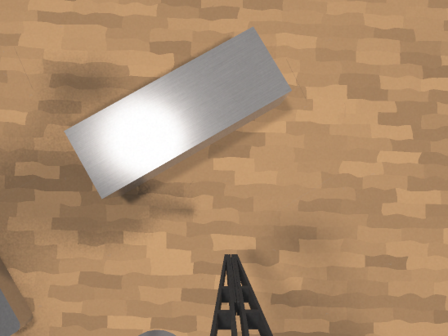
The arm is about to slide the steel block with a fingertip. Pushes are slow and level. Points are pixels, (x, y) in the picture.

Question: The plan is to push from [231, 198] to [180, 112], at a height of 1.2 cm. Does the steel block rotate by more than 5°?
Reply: No

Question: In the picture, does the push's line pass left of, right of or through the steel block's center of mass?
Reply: Through it

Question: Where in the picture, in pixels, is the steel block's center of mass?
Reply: [182, 116]
